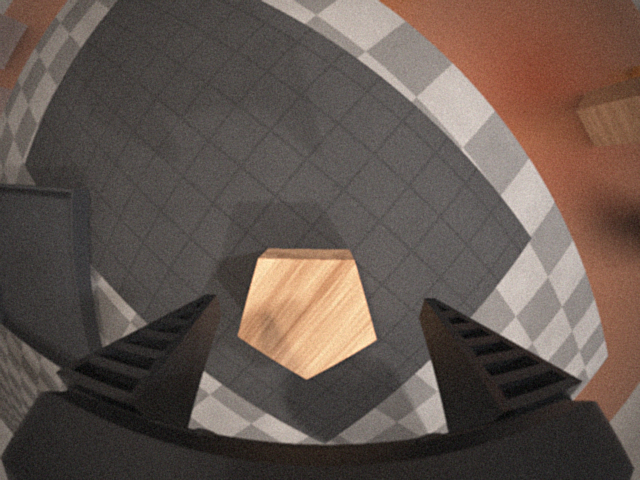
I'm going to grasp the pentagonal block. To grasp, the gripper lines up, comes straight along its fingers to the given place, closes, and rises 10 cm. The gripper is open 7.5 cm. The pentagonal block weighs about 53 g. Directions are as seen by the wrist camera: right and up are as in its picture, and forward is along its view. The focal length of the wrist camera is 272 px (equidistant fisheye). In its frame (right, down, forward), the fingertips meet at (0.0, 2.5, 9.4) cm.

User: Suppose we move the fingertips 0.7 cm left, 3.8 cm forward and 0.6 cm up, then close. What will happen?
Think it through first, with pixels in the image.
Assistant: Open fingertips: (233, 275) and (382, 278)
Their height above the table: 2.3 cm
Way in: clear.
The fingers overlap it by 0.3 cm from their tips.
Width at the pads: 5.5 cm
Once gripped, the pads press on it about 20° from head-on.
Weight: about 53 g
Center of mass: (307, 310)
The pads can hold that.
Answer: It's held firmly, and lifts cleanly.
